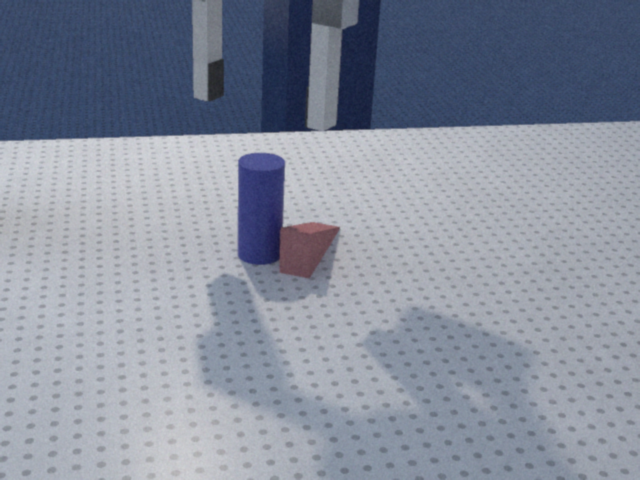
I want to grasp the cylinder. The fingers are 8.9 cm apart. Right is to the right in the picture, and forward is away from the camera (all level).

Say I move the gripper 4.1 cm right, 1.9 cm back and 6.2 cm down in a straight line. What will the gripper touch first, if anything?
The cylinder
